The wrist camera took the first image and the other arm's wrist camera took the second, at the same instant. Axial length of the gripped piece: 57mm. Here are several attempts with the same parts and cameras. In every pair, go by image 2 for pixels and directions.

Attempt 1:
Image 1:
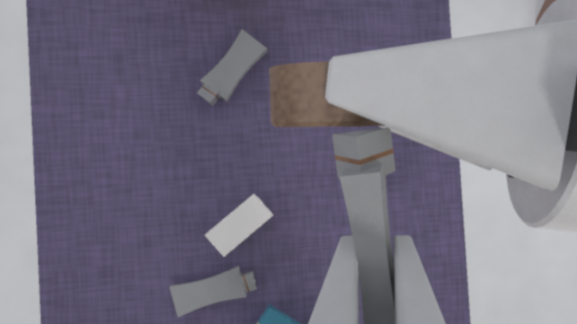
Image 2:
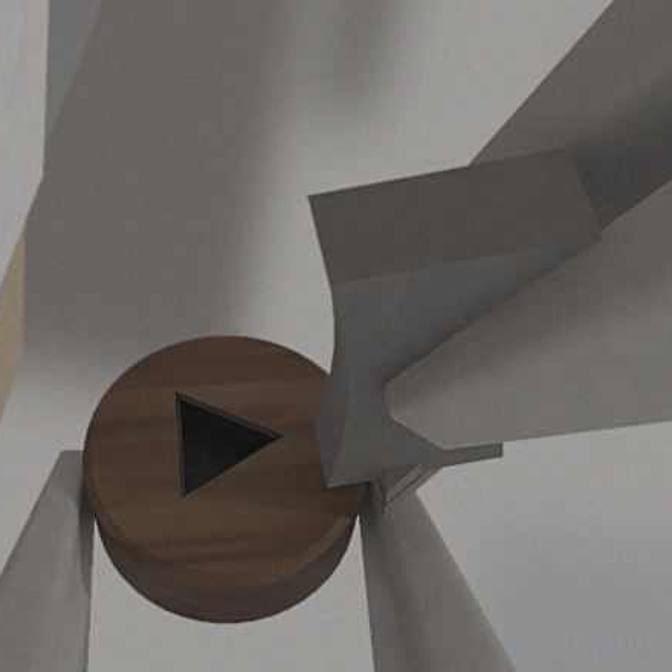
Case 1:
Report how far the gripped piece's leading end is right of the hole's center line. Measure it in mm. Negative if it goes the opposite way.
26.1

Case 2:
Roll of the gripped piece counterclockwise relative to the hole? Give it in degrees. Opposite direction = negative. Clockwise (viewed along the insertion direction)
4

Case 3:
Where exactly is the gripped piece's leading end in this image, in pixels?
x=401, y=462

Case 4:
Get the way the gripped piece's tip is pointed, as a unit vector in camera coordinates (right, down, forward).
[0.11, 0.45, 0.88]

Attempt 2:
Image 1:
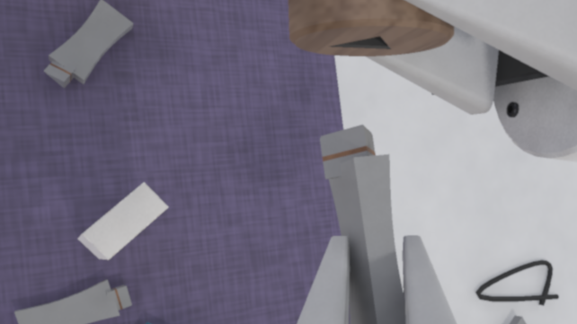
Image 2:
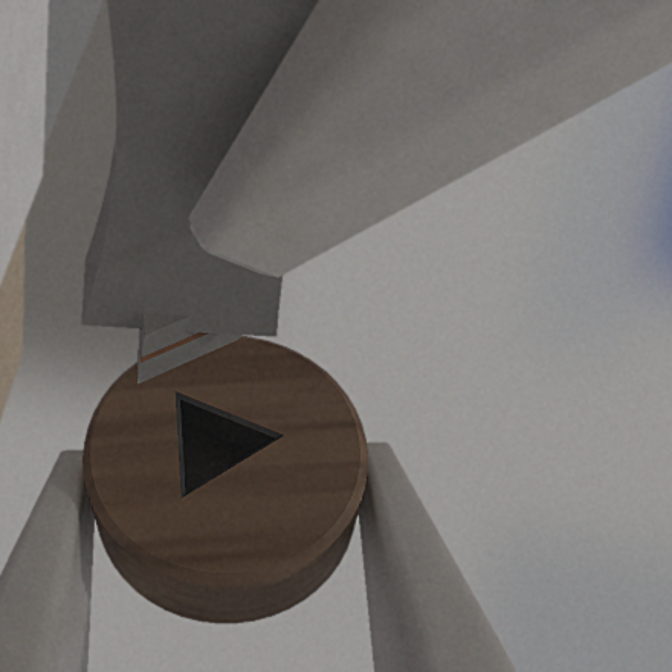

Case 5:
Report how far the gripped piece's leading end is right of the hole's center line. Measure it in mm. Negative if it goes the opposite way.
-4.6

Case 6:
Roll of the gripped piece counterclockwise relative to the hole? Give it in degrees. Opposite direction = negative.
-3

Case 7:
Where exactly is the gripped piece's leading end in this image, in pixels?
x=172, y=335

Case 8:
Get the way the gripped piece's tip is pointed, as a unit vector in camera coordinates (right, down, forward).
[-0.14, 0.51, 0.85]
